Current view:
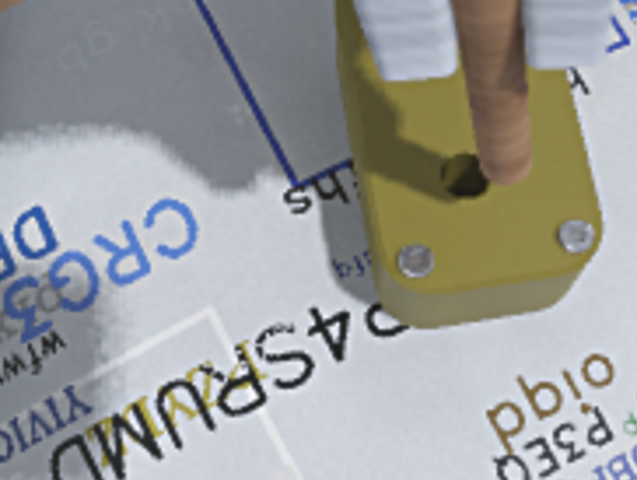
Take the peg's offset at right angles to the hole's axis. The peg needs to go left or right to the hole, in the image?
Left
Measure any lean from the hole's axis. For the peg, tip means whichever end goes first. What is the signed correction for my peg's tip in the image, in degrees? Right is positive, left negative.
-10.7°
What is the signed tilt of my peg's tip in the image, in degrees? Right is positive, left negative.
10.7°
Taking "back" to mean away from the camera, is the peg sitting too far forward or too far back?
too far forward
